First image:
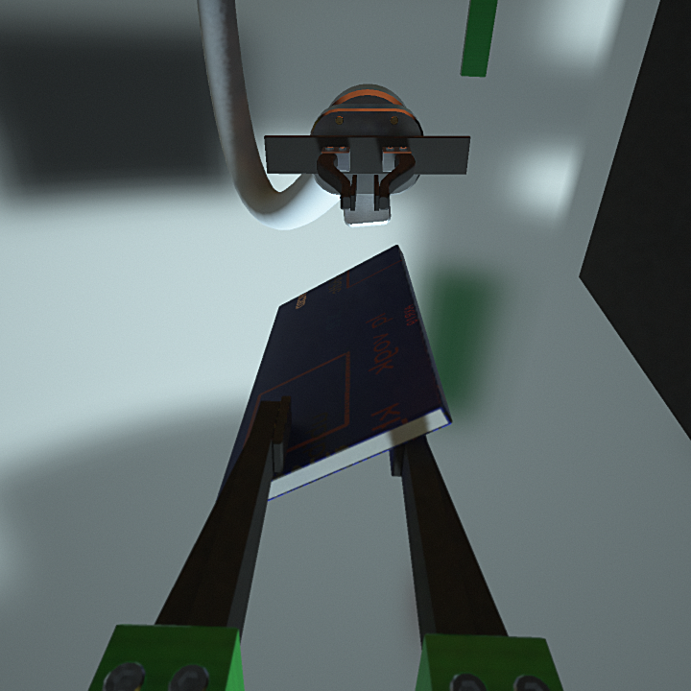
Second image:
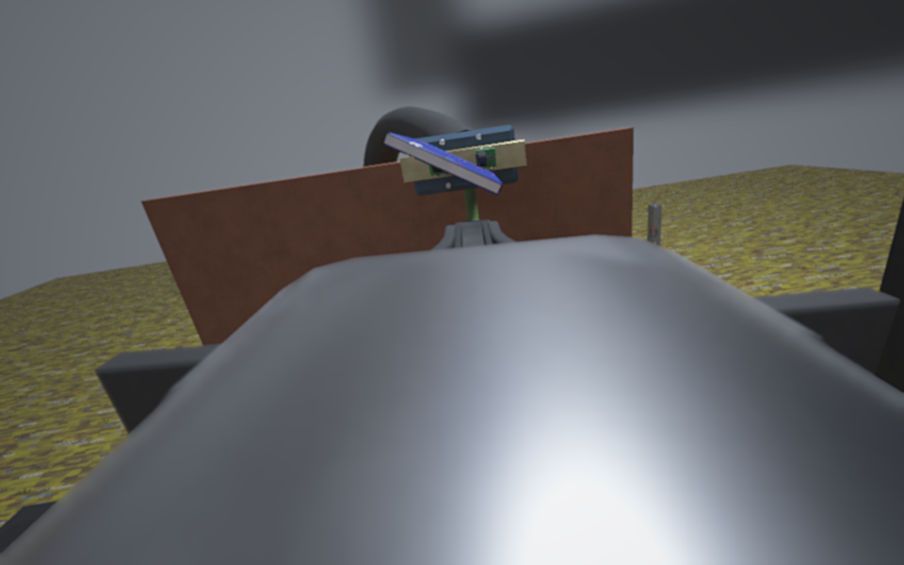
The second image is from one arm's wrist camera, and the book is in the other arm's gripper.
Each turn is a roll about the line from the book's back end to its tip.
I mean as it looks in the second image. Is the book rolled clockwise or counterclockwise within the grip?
clockwise
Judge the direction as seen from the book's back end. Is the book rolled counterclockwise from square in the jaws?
yes
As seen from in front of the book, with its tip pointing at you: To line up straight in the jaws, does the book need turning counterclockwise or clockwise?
counterclockwise
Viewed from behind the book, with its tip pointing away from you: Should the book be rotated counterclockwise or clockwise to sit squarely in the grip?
clockwise
